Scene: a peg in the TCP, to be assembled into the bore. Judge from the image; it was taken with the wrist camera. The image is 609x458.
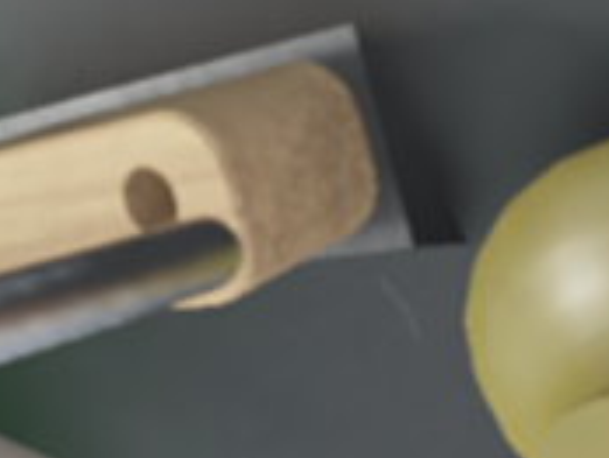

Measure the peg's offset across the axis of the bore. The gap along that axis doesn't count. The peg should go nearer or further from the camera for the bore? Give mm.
Further, 21.7 mm.
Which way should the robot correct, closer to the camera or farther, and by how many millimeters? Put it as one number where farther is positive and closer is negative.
+21.7 mm
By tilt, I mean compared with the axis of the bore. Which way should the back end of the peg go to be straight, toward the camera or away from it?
Toward the camera, by 6.6°.
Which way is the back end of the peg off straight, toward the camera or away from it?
Away from the camera, by 6.6°.
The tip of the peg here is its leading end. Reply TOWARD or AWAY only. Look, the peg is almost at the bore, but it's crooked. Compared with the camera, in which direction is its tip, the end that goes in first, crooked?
TOWARD
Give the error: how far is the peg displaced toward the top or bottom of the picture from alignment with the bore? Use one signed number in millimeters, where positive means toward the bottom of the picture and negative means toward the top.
+8.0 mm
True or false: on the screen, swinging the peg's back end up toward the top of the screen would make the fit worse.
True
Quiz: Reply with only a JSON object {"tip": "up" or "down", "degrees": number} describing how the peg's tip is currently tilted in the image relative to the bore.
{"tip": "down", "degrees": 7.5}
